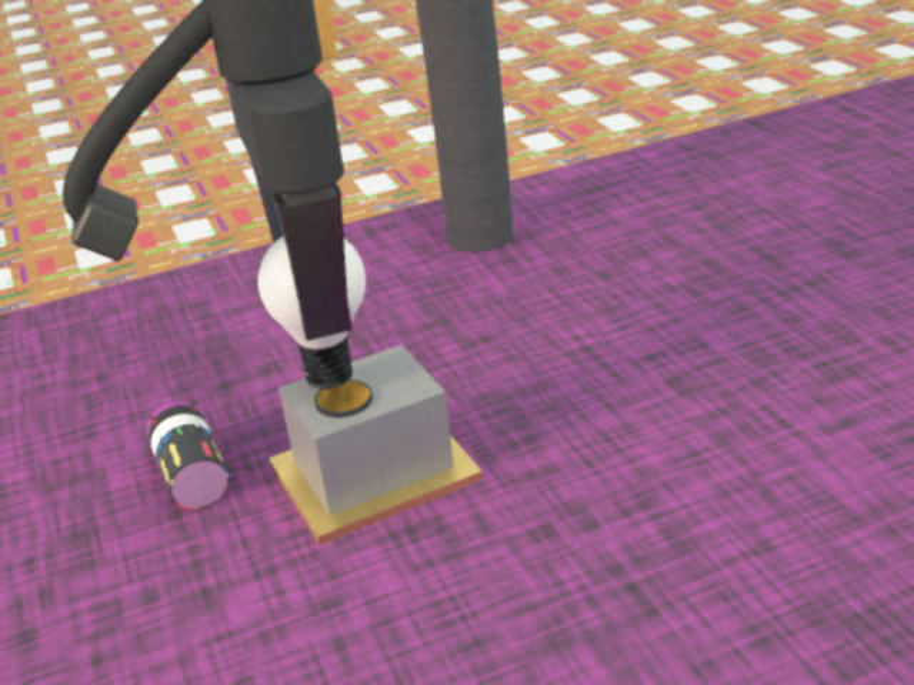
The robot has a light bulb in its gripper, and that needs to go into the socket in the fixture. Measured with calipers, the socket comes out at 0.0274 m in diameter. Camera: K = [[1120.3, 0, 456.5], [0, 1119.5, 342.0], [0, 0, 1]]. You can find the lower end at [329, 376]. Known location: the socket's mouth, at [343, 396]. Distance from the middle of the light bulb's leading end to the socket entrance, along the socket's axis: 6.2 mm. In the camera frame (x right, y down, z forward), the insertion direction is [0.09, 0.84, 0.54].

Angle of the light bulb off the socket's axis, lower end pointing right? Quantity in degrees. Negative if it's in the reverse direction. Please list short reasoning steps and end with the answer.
Lower end at [329, 376]
20 mm back along its center line: [323, 344]
If it were straight, that would be at [323, 344]
The difference has a component of 0.1 px right
At about 1.95 px/mm, that's 0.1 / 1.95 = 0.1 mm
Its rear end leans asin(0.1 / 20) = 0° that way
Final answer: 0

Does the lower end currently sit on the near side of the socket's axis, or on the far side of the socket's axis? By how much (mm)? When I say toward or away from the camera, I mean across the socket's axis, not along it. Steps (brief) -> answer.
Lower end at [329, 376], socket at [343, 396]
Gap along the axis ≈ 6.2 mm
Pushed straight in, it lands at [331, 386]
Its miss has a component of 11.9 px to the far side
Scale that way ≈ 1.07 px/mm
Offset = 11.9 / 1.07 = 11.1 mm
Final answer: 11.1 mm to the far side

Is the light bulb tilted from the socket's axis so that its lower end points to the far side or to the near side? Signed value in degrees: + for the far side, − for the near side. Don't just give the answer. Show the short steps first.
Lower end at [329, 376]
20 mm back along its center line: [323, 344]
If it were straight, that would be at [323, 344]
The difference has a component of 0.1 px to the far side
At about 1.02 px/mm, that's 0.1 / 1.02 = 0.1 mm
Its rear end leans asin(0.1 / 20) = 0° that way
Final answer: 0
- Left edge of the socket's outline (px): [317, 400]
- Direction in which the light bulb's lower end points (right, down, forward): [0.09, 0.84, 0.53]
